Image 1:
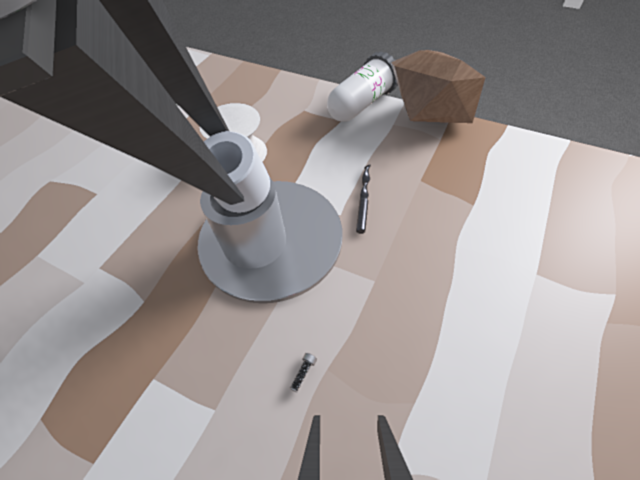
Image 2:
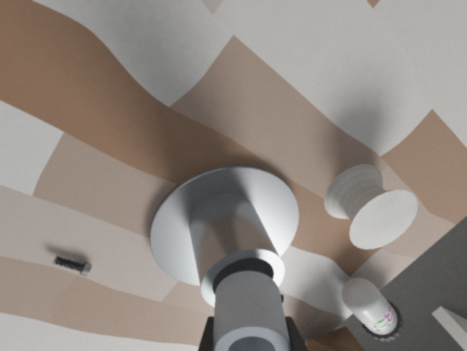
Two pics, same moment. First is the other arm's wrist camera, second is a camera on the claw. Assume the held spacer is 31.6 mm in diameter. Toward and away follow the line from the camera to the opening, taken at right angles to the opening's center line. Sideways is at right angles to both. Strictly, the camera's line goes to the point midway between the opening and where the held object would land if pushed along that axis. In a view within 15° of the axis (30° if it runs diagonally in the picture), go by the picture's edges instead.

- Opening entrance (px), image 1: (238, 194)
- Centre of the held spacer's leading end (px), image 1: (242, 186)
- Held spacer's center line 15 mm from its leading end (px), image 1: (233, 172)
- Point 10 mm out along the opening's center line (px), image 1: (233, 182)
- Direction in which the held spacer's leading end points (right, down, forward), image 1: [0.11, 0.33, 0.94]
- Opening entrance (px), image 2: (243, 281)
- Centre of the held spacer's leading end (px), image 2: (247, 296)
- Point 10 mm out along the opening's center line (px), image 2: (249, 298)
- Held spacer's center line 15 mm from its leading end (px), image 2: (249, 322)
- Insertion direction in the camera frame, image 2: [-0.23, -0.50, 0.83]
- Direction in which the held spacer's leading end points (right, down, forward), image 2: [0.00, -0.41, 0.91]
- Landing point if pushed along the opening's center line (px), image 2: (244, 286)
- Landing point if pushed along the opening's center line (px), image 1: (244, 193)
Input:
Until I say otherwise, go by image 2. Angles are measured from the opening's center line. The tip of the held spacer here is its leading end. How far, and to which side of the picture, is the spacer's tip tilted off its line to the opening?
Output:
11° to the right
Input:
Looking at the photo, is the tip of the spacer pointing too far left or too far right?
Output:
It's pointing too far right.
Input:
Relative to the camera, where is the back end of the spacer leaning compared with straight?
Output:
Toward the camera
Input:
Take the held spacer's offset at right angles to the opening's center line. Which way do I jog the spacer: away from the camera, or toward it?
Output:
toward
